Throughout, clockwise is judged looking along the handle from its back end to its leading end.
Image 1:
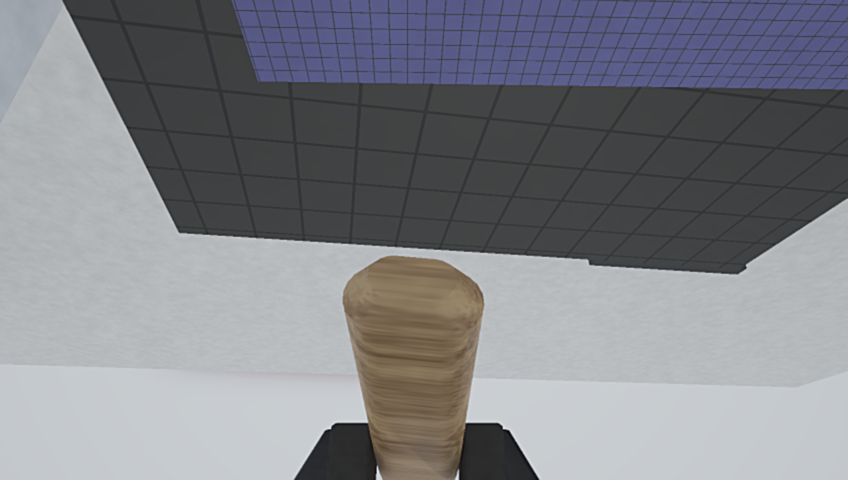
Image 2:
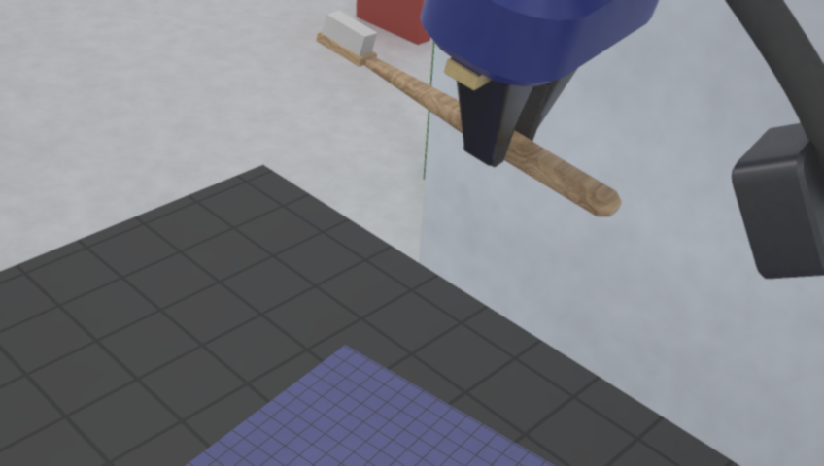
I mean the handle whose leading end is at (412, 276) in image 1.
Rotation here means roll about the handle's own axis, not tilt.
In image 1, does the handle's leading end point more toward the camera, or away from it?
Toward

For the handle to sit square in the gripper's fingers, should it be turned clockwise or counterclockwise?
Clockwise

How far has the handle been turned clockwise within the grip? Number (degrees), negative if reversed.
-6
